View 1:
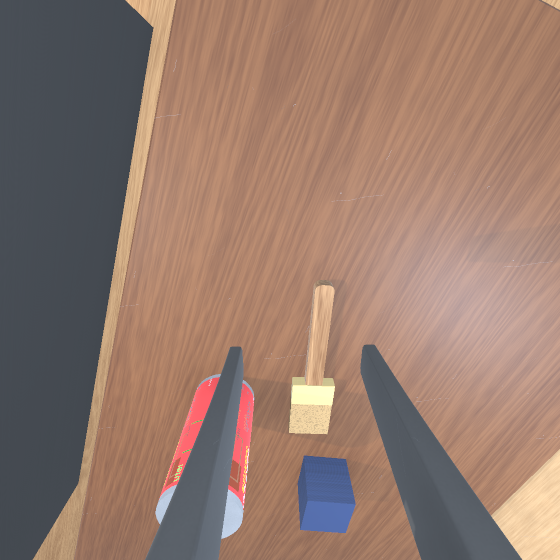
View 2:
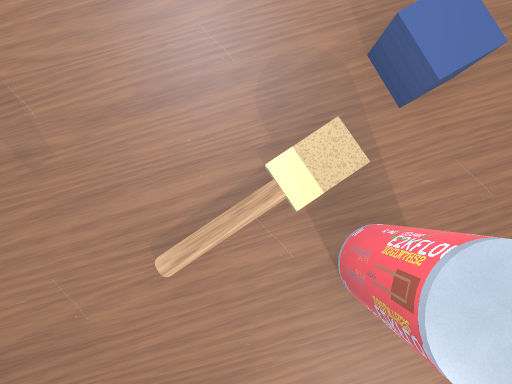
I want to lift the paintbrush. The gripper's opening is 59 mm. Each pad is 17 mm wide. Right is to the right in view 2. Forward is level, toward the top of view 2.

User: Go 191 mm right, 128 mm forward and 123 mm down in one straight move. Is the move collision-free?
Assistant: No
